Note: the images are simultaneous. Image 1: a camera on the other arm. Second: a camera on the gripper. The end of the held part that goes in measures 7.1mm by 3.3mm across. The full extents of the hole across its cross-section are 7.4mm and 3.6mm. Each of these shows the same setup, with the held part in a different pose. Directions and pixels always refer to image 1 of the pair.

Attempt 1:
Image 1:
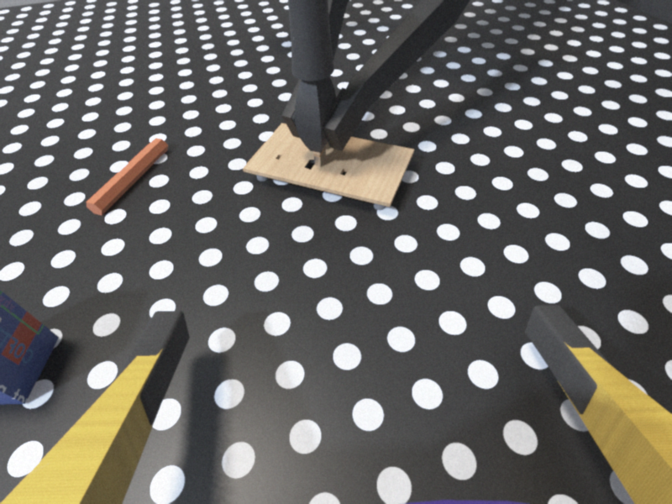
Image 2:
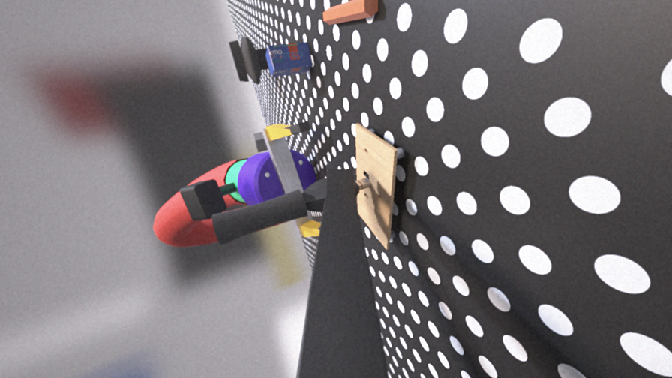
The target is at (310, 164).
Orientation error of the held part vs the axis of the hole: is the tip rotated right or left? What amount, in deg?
0 degrees
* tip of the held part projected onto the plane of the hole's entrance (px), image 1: (320, 162)
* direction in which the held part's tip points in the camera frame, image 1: [0.03, 0.64, 0.77]

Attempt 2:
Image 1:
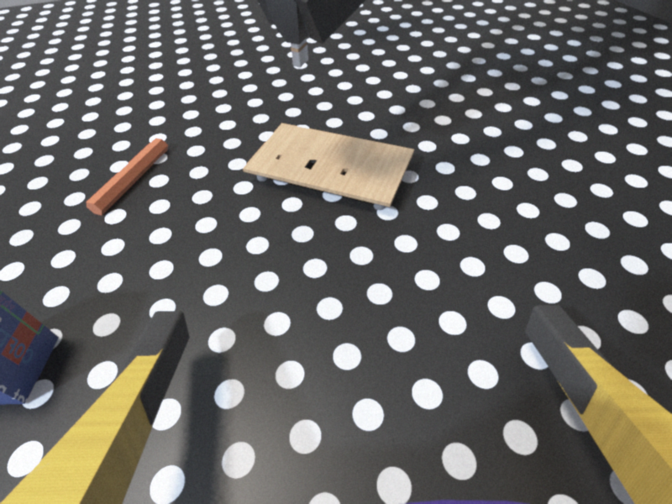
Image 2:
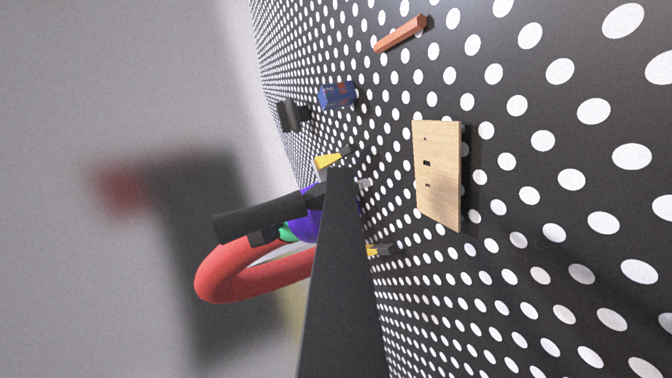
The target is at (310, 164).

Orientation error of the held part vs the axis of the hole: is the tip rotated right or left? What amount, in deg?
0 degrees
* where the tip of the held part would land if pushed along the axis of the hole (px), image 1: (310, 164)
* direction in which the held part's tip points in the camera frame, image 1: [0.03, 0.64, 0.77]

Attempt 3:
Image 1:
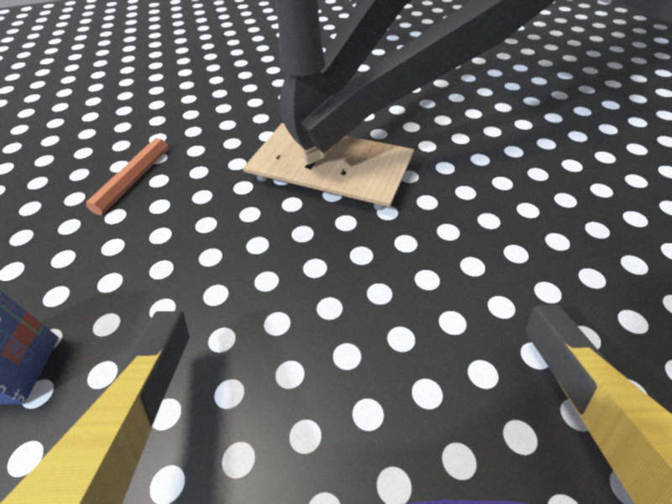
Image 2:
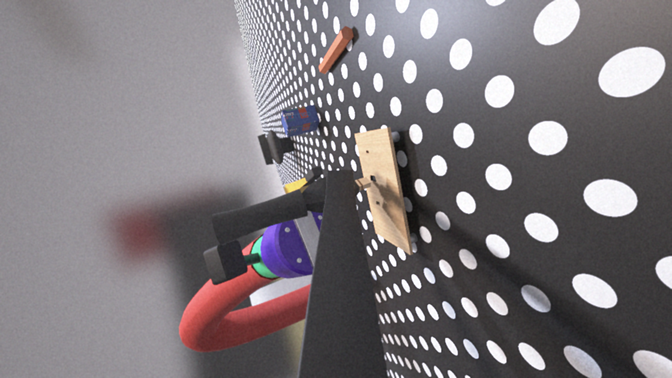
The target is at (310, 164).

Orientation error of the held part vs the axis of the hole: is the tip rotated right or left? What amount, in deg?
0 degrees
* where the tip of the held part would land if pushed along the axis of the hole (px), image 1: (312, 165)
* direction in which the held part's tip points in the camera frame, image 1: [0.03, 0.64, 0.77]

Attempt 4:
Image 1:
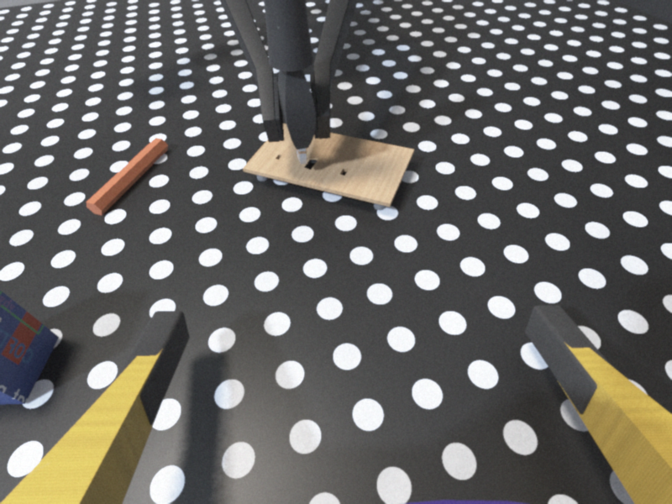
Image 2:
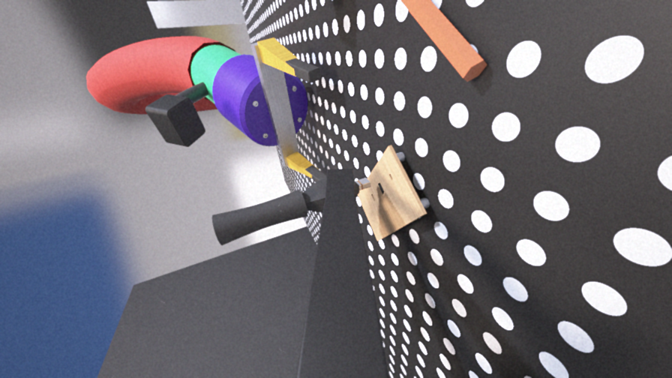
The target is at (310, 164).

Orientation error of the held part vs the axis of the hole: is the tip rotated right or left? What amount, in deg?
0 degrees
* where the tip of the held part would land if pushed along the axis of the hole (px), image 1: (303, 171)
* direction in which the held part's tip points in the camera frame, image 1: [0.03, 0.65, 0.76]

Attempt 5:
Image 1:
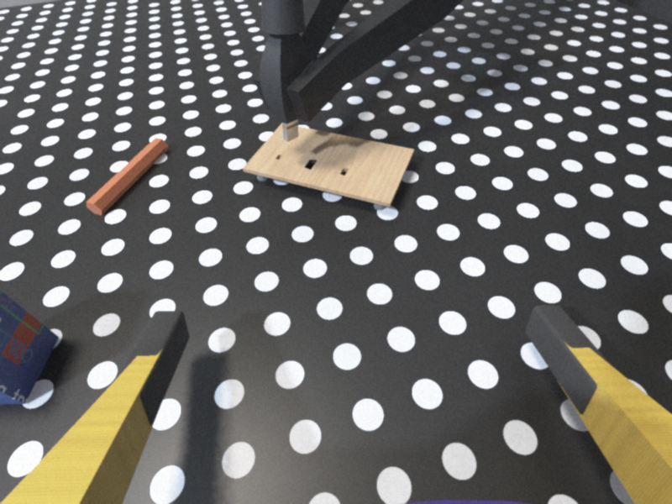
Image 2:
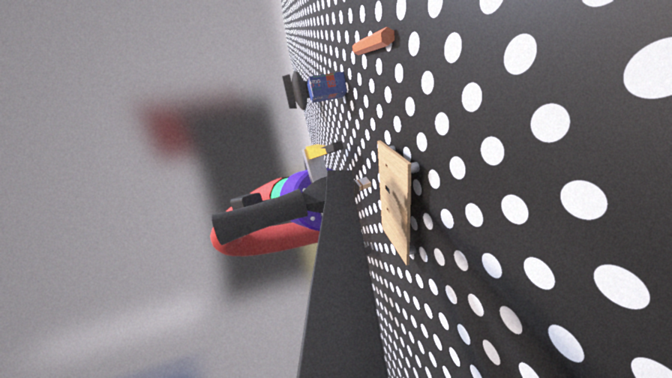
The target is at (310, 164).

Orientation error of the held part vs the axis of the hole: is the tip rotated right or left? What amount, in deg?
left, 4 degrees
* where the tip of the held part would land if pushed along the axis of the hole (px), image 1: (293, 161)
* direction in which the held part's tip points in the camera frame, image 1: [-0.02, 0.76, 0.65]
